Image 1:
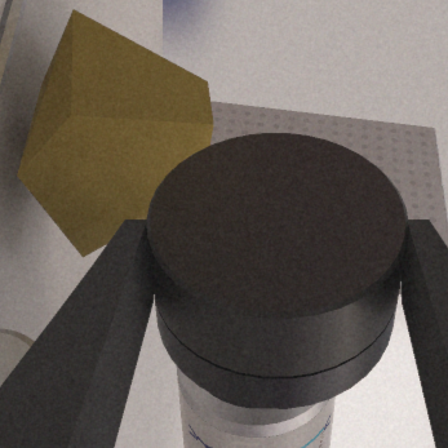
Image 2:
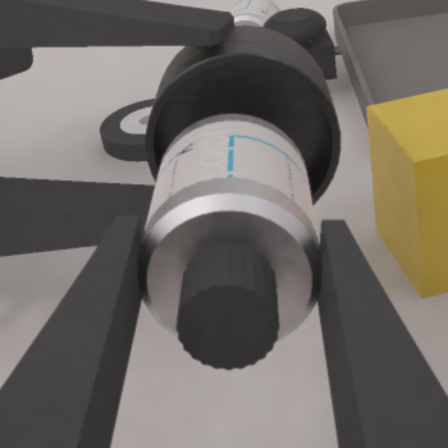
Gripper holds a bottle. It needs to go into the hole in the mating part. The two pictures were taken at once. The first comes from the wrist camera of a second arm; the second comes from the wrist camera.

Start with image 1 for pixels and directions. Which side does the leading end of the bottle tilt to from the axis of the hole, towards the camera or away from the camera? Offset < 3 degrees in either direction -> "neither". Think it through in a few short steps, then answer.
Leading end at [258, 343]
30 mm back along its center line: [257, 431]
If it were straight, that would be at [257, 430]
The difference has a component of 0.2 px towards the camera
At about 4.33 px/mm, that's 0.2 / 4.33 = 0.0 mm
Its tail end leans asin(0.0 / 30) = 0° that way
Answer: neither

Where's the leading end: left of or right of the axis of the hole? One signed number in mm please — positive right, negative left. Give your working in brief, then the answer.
Leading end at [258, 343], hole at [275, 303]
Gap along the axis ≈ 8.8 mm
Pushed straight in, it lands at [258, 313]
Its miss has a component of 17.4 px left
Scale that way ≈ 5.35 px/mm
Offset = 17.4 / 5.35 = 3.3 mm
Answer: -3.3

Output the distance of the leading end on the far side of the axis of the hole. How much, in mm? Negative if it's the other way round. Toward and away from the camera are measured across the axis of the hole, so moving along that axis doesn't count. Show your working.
Image 1: leading end at [258, 343], hole at [275, 303]
Image 2: leading end at [233, 178], hole at [242, 147]
Let g be the gap along the axis, d the offset away from image 1's camera, and s the offset to the right in image 1
s ≈ -3.2 mm
In image 1 it looks 7.5 mm out along the axis: 0.64 g - 0.77 d - 0.01 s = 7.5
In image 2 it looks -2.1 mm across the axis (right is positive): 1.0 d - 0.08 s = -2.1
Solving: g = 8.8 mm, d = -2.4 mm
Answer: -2.4
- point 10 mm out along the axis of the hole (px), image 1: [274, 337]
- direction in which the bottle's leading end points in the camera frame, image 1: [0.03, -0.81, -0.58]
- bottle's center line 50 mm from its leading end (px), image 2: [227, 324]
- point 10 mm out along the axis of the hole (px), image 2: [242, 166]
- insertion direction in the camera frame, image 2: [0.02, -0.36, 0.93]
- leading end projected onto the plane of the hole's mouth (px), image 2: [233, 161]
